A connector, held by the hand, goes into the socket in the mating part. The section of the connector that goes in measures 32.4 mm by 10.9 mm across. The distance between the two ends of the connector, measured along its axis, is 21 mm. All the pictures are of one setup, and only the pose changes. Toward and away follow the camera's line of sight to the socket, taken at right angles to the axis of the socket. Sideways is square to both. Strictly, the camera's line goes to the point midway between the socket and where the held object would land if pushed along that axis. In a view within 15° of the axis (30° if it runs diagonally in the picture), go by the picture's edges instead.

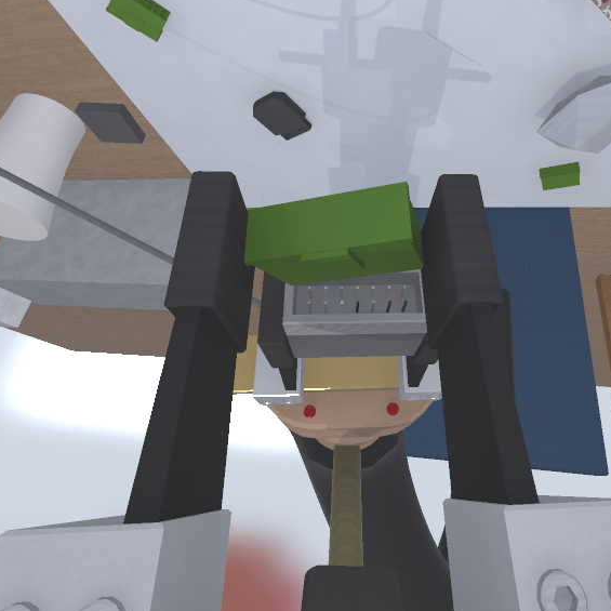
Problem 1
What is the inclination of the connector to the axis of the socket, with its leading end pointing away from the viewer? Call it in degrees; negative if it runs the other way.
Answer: 12
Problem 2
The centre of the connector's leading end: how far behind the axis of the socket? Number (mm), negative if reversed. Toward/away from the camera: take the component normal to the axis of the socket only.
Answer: 3.7
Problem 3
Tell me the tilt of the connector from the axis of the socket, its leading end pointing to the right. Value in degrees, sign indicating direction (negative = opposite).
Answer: 18
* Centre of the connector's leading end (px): (355, 255)
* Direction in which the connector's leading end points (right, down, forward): [0.26, 0.32, 0.91]

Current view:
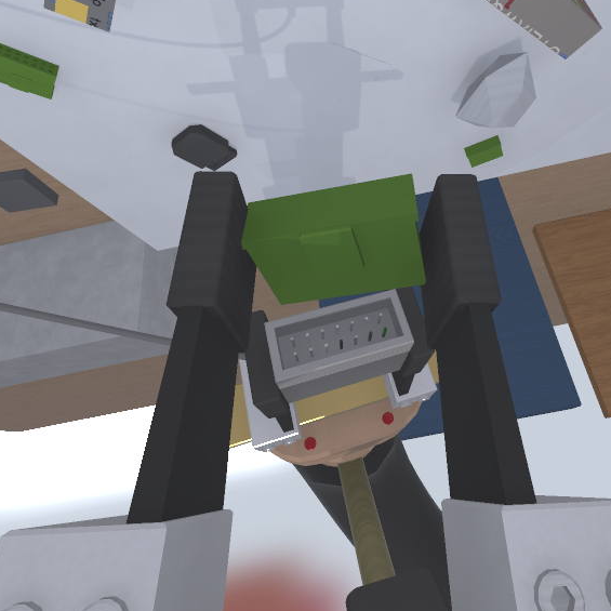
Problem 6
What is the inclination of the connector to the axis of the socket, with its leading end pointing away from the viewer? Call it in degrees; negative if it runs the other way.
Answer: -14
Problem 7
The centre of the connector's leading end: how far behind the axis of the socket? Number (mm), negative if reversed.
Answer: 5.0
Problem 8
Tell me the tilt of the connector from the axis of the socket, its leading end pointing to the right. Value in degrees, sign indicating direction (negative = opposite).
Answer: 15
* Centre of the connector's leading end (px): (352, 276)
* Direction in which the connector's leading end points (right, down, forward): [0.20, 0.67, 0.71]

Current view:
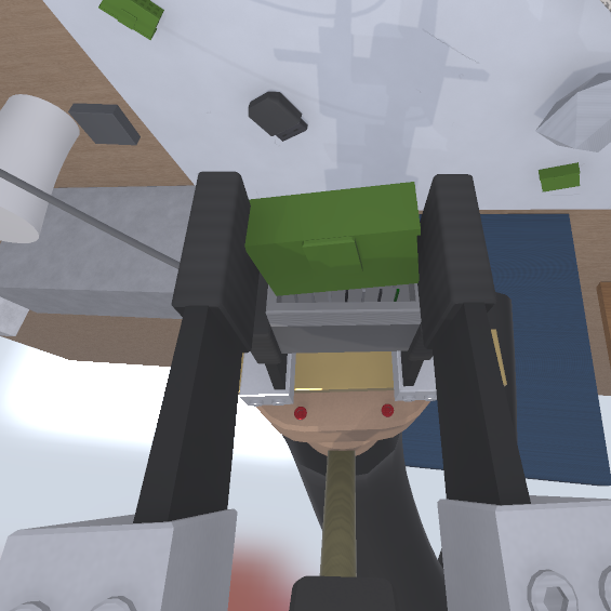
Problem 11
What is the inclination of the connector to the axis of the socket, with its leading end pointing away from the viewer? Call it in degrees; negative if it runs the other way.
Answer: -3
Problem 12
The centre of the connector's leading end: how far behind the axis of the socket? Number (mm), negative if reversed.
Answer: -0.2
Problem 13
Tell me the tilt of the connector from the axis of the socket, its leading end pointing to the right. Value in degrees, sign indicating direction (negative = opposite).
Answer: 10
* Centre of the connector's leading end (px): (346, 269)
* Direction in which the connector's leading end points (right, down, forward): [0.12, 0.56, 0.82]

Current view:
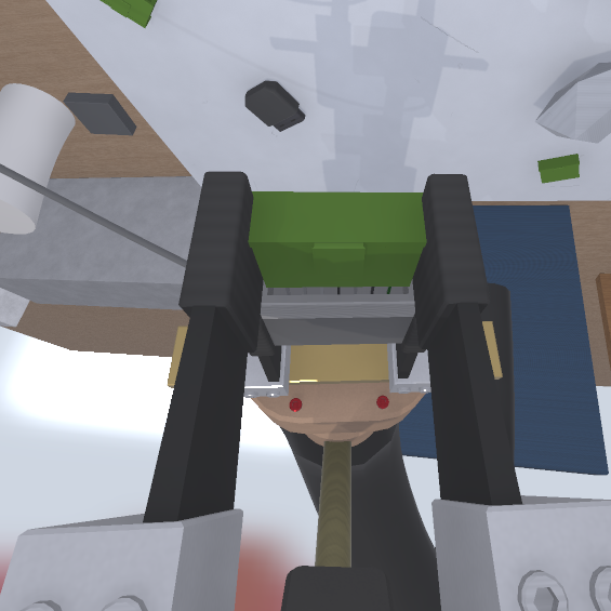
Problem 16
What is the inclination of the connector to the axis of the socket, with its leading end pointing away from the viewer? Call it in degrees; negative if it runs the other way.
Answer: 0
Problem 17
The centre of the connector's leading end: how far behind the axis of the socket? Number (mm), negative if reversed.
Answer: 0.0
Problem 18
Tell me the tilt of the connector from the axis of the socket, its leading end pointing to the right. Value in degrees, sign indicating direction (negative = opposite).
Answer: 0
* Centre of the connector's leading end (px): (338, 266)
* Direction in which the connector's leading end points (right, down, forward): [-0.07, 0.50, 0.86]

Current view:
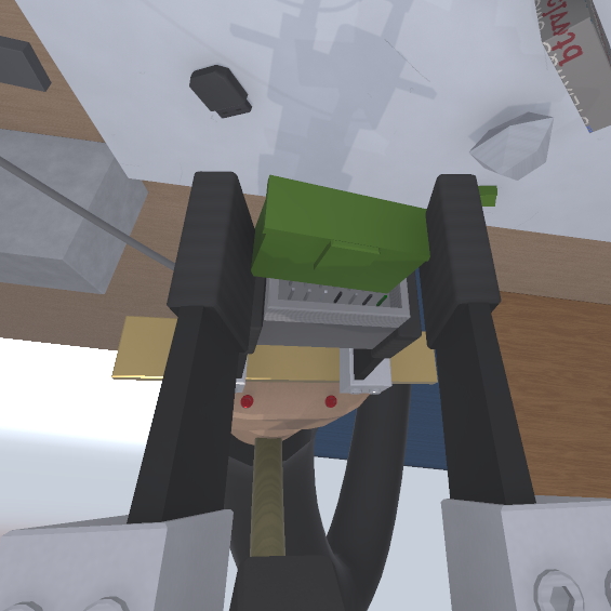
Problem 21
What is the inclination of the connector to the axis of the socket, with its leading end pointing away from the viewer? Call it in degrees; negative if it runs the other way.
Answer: -2
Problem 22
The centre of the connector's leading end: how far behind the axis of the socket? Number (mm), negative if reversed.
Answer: -5.1
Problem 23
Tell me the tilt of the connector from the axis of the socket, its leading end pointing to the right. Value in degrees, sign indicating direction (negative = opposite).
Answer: -4
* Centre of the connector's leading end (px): (322, 263)
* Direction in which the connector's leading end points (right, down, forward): [-0.40, 0.46, 0.80]

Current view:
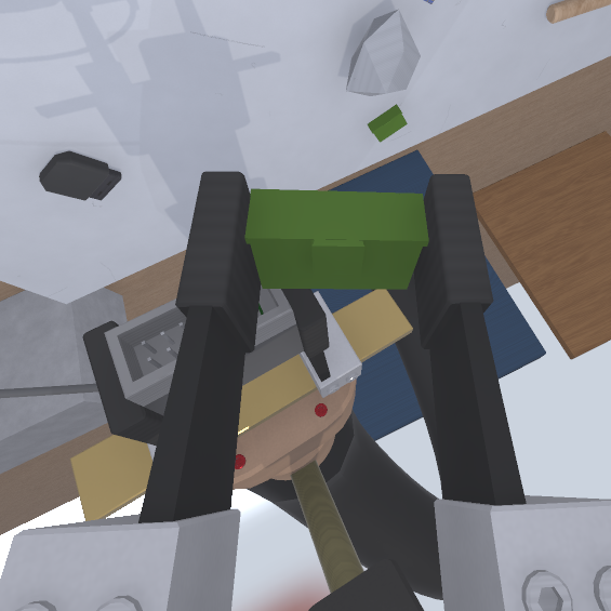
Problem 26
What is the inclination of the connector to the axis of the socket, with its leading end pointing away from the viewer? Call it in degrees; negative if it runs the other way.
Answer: 0
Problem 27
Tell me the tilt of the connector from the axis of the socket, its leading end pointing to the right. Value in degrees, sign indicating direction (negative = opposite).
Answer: -3
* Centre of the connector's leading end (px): (335, 268)
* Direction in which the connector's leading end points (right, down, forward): [-0.09, 0.54, 0.84]

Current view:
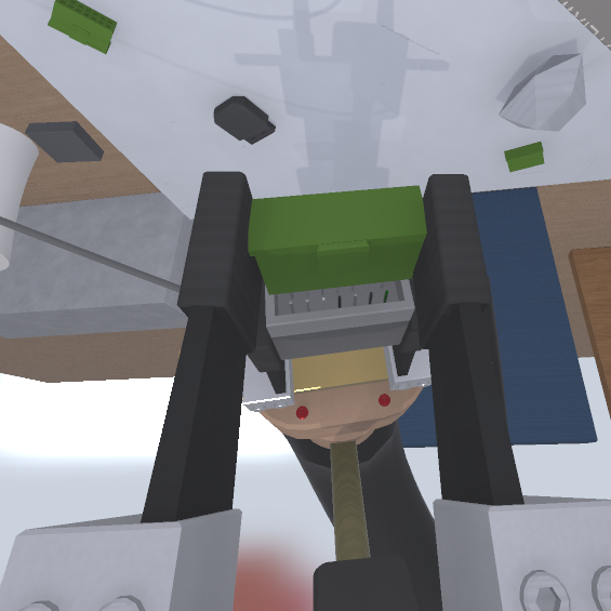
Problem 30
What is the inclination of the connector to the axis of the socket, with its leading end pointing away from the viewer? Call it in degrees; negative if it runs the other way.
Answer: 0
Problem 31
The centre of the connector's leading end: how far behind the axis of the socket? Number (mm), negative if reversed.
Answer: -0.2
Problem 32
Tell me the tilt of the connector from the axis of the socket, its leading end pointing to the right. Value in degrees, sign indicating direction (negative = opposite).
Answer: 0
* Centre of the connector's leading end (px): (339, 266)
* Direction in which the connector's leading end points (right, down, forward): [-0.07, 0.50, 0.86]

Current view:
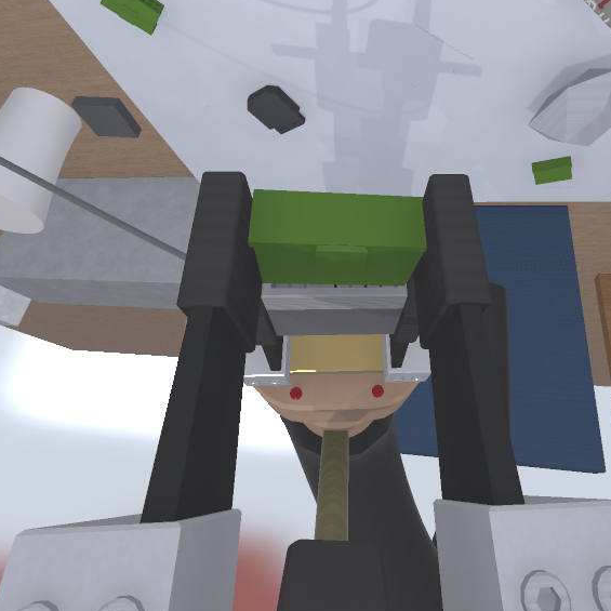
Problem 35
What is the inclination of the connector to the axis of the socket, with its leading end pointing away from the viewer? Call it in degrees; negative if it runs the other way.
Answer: 3
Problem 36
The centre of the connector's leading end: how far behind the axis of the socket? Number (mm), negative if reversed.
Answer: -5.1
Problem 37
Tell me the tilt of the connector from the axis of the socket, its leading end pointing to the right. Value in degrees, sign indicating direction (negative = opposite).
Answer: -4
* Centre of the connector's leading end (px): (335, 263)
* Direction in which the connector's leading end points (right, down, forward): [-0.14, 0.45, 0.88]
